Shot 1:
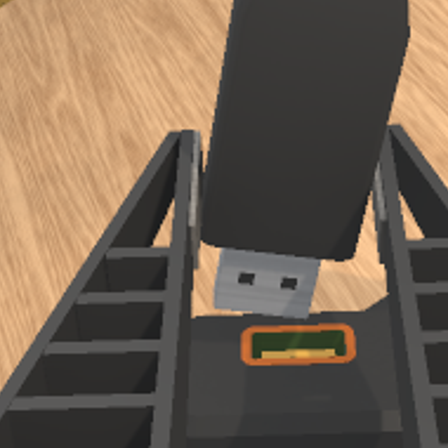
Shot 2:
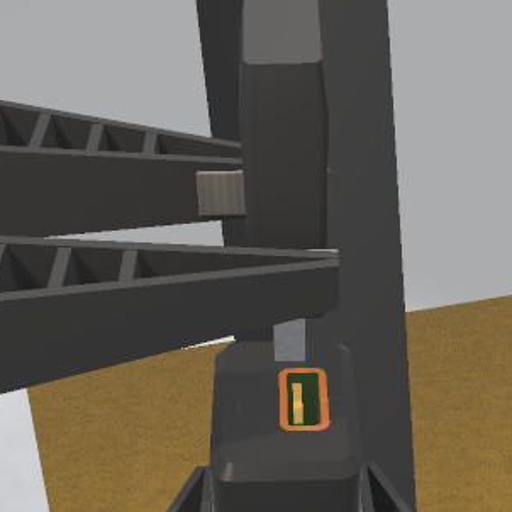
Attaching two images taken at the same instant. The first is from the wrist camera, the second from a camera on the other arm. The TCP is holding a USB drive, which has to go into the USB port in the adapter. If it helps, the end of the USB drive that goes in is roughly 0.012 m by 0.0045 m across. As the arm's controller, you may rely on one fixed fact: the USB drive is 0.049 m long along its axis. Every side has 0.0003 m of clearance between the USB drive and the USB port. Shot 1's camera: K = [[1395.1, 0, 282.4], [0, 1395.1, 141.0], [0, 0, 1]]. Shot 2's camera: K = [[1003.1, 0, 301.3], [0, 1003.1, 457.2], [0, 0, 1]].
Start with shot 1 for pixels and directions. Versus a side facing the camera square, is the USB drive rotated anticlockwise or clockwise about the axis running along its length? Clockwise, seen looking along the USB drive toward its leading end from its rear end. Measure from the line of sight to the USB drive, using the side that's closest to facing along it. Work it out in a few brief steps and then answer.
Across its leading end, its midline runs from [213, 297] to [307, 308]
Square to the camera, that would run from [213, 293] to [306, 313]
So it's rolled about 8° anticlockwise
Answer: anticlockwise
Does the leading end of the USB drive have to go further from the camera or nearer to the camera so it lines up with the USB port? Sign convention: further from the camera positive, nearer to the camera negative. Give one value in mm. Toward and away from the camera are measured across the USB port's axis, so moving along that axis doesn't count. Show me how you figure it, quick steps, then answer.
Shot 1: leading end at [260, 303], USB port at [298, 344]
Shot 2: leading end at [289, 332], USB port at [303, 398]
Let g be the gap along the axis, d the offset away from shot 1's camera, and s the offset to the right in shot 1
s ≈ -4.7 mm
In shot 1 it looks 5.3 mm out along the axis: 0.73 g + 0.68 d + 0.01 s = 5.3
In shot 2 it looks -2.1 mm across the axis (right is positive): 1.0 d + 0.04 s = -2.1
Solving: g = 9.1 mm, d = -1.9 mm
Answer: 1.9
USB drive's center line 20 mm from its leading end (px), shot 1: [286, 177]
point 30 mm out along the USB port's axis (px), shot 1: [293, 158]
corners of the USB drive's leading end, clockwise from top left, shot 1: [213, 286], [306, 296], [307, 320], [212, 309]
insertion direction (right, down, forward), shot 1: [0.03, 0.82, 0.57]
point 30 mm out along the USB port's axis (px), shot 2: [302, 223]
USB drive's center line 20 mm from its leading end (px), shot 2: [286, 228]
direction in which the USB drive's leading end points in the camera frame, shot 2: [0.01, 0.59, 0.81]
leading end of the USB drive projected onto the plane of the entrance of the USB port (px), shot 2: [290, 379]
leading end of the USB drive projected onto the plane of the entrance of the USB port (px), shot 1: [262, 356]
